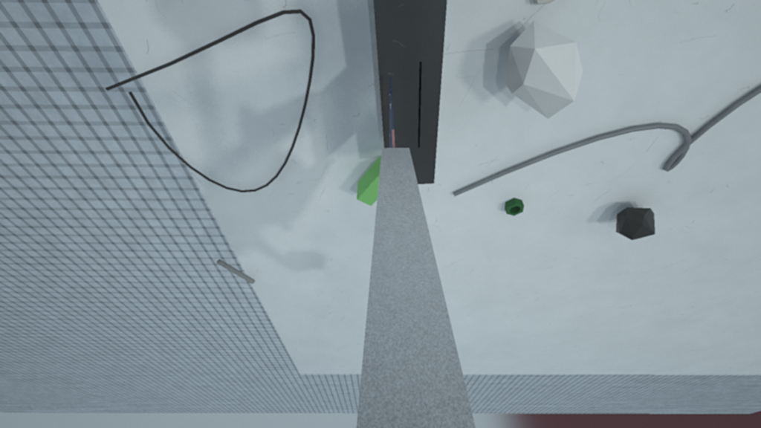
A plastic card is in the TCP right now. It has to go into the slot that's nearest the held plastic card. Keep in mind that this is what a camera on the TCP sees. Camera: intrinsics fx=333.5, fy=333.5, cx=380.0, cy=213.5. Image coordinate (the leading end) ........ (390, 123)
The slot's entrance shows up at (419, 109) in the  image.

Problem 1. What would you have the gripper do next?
Turn the plastic card 3 deg counterclockwise, as seen from its tail end. Move the plastic card 17 mm right and 1 mm towards the camera. Then push it straight in.
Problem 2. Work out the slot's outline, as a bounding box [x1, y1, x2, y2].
[417, 63, 421, 146]
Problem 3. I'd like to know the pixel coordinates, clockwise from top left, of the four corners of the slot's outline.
(419, 63), (421, 63), (419, 146), (417, 146)
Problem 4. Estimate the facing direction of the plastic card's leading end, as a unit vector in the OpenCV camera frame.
[0.00, -0.74, 0.67]
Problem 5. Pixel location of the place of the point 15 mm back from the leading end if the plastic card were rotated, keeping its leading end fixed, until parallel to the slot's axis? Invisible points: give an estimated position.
(390, 139)
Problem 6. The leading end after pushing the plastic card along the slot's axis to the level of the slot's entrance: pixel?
(389, 114)
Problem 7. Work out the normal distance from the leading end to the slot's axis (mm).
17 mm
